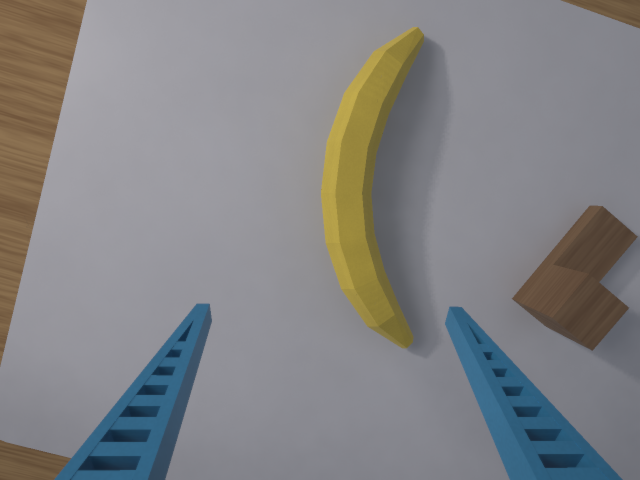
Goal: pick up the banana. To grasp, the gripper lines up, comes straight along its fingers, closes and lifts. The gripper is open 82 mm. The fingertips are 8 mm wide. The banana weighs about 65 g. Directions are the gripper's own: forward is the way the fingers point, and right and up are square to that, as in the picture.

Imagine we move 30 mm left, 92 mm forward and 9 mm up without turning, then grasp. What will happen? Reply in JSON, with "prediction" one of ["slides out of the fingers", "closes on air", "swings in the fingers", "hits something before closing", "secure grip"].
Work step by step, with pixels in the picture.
Open fingertips: (189, 183) and (342, 187)
Their height above the table: 10 mm
Way in: a finger hits the banana at (350, 207).
Answer: {"prediction": "hits something before closing"}
